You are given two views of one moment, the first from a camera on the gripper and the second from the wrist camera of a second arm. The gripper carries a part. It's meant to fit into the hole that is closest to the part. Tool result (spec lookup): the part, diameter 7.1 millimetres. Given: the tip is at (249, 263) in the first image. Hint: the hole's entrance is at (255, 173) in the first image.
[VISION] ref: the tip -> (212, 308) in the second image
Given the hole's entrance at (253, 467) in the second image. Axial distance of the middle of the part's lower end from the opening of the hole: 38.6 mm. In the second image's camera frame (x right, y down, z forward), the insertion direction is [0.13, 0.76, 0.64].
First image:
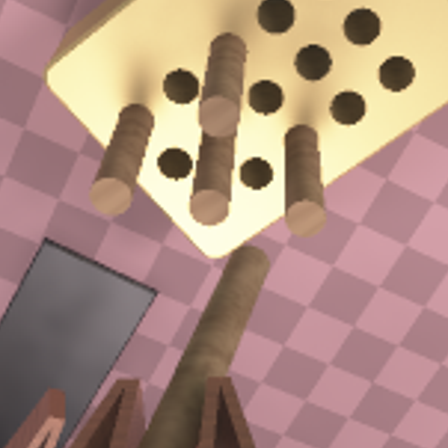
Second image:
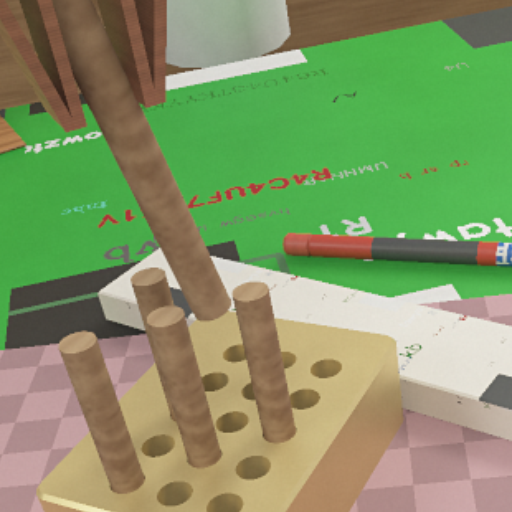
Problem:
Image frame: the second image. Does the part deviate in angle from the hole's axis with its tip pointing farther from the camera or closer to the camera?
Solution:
farther

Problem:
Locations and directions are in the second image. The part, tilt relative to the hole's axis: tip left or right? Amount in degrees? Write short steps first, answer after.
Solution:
Tip at (212, 308)
50 mm back along its center line: (82, 40)
If it were straight, that would be at (143, 17)
The difference has a component of 63.8 px left
At about 6.95 px/mm, that's 63.8 / 6.95 = 9.2 mm
Its rear end leans asin(9.2 / 50) = 11° that way, so its tip points right
Answer: 11° right
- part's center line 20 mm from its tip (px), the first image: (222, 324)
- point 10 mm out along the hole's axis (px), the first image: (255, 194)
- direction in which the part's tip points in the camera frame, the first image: [0.15, -0.48, 0.87]
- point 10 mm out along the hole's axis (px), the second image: (244, 430)
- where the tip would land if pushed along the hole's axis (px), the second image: (250, 467)
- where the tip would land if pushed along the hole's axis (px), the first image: (254, 171)
